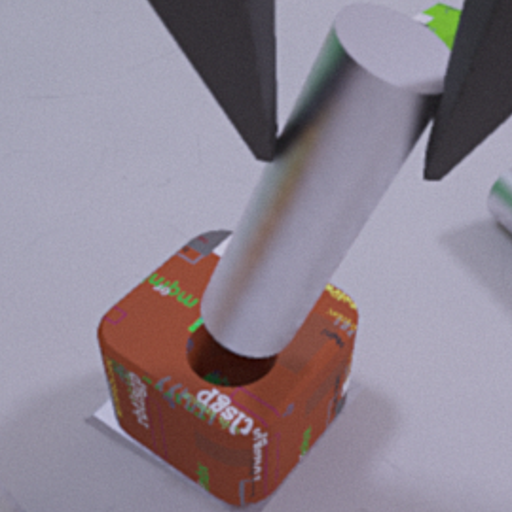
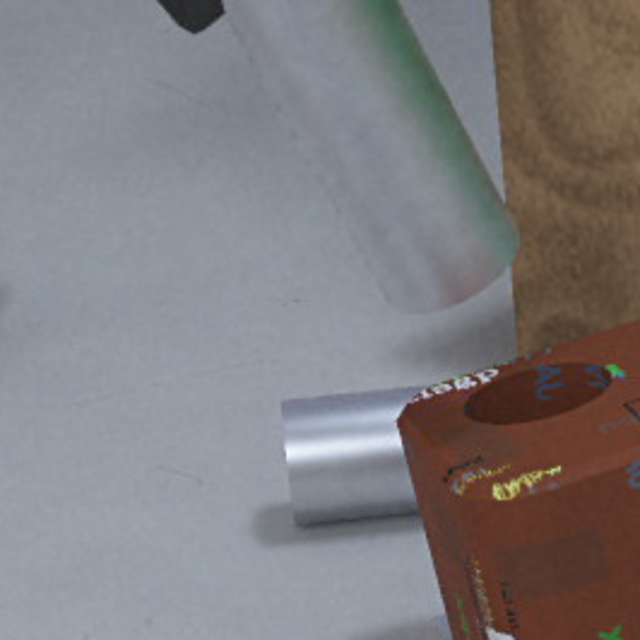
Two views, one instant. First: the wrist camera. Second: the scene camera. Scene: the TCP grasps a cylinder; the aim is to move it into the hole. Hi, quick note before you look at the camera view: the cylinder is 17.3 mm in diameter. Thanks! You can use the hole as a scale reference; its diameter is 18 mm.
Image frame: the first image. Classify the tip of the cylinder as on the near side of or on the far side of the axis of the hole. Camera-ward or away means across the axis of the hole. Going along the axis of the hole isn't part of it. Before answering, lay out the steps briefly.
The first image: tip at (248, 315), hole at (232, 349)
The second image: tip at (451, 264), hole at (537, 393)
Let g be the gap along the axis, d the offset away from the first image's camera, and s the offset to the right in the first image
s ≈ 3.1 mm
In the first image it looks 5.8 mm out along the axis: 0.6 g + 0.8 d - 0.01 s = 5.8
In the second image it looks 16.6 mm out along the axis: 0.94 g - 0.21 d - 0.27 s = 16.6
Solving: g = 17.3 mm, d = -5.7 mm
Final answer: near side
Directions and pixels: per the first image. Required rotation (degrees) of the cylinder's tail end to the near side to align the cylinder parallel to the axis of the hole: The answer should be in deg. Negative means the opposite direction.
-2
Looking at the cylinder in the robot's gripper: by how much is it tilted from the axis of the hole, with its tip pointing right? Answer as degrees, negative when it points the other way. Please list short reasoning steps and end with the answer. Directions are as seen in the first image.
Tip at (248, 315)
50 mm back along its center line: (368, 99)
If it were straight, that would be at (248, 74)
The difference has a component of 120.7 px right
At about 7.57 px/mm, that's 120.7 / 7.57 = 15.9 mm
Its tail end leans asin(15.9 / 50) = 19° that way, so its tip points left
Final answer: -19
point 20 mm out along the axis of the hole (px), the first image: (230, 281)
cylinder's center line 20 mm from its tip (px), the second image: (376, 126)
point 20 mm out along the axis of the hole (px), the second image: (499, 231)
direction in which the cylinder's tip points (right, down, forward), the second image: [0.41, 0.68, 0.61]
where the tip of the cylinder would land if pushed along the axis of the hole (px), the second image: (485, 402)
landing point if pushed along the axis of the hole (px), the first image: (248, 372)
